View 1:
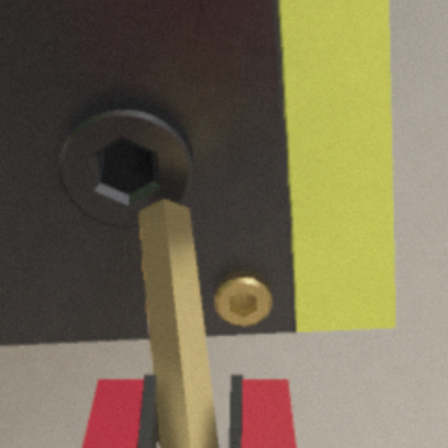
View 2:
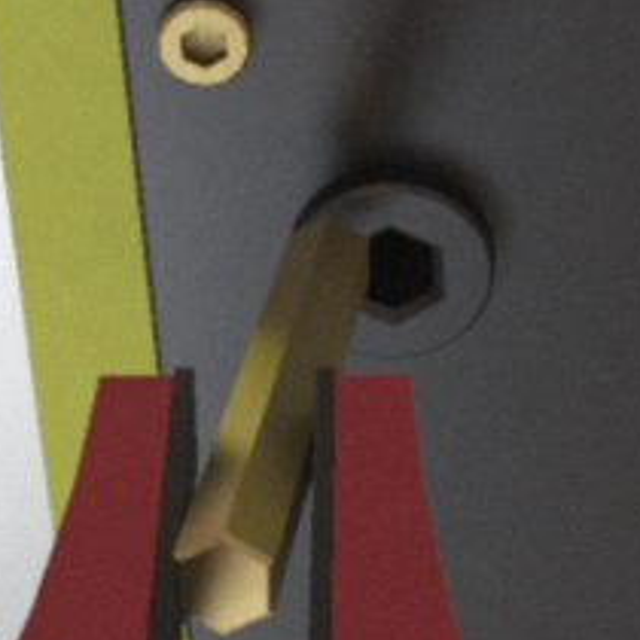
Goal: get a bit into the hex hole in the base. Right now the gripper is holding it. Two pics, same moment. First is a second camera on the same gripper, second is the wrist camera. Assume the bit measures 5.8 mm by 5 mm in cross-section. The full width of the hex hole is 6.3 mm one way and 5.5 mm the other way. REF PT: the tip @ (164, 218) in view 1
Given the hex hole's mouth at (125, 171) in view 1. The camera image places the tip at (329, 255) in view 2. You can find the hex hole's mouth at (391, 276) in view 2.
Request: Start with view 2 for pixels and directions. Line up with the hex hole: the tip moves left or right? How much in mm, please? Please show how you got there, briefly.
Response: Tip at (329, 255), hex hole at (391, 276)
Gap along the axis ≈ 3.2 mm
Pushed straight in, it lands at (330, 228)
Its miss has a component of 61.8 px left
Scale that way ≈ 15.55 px/mm
Offset = 61.8 / 15.55 = 4.0 mm
Answer: right, 4.0 mm
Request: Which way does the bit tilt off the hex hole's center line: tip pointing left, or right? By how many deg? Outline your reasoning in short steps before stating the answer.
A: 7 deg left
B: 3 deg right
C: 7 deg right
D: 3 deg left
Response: Tip at (329, 255)
30 mm back along its center line: (259, 472)
If it were straight, that would be at (323, 559)
The difference has a component of 62.8 px left
At about 18.67 px/mm, that's 62.8 / 18.67 = 3.4 mm
Its back end leans asin(3.4 / 30) = 7° that way, so its tip points right
Answer: C
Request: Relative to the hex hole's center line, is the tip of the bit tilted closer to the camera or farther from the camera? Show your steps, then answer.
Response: Tip at (329, 255)
30 mm back along its center line: (259, 472)
If it were straight, that would be at (323, 559)
The difference has a component of 79.1 px closer to the camera
At about 14.85 px/mm, that's 79.1 / 14.85 = 5.3 mm
Its back end leans asin(5.3 / 30) = 10° that way, so its tip points farther from the camera
Answer: farther
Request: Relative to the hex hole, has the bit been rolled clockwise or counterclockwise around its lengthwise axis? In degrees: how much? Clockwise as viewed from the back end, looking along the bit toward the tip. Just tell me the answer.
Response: clockwise, 3 deg
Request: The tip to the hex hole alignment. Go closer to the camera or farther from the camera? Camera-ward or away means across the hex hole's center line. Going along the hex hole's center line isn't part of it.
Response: farther
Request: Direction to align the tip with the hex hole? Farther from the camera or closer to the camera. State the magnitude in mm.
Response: farther, 3.6 mm
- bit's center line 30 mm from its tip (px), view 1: (188, 441)
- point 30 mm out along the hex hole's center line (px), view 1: (101, 338)
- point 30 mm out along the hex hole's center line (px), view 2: (396, 573)
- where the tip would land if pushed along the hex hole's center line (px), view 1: (165, 203)
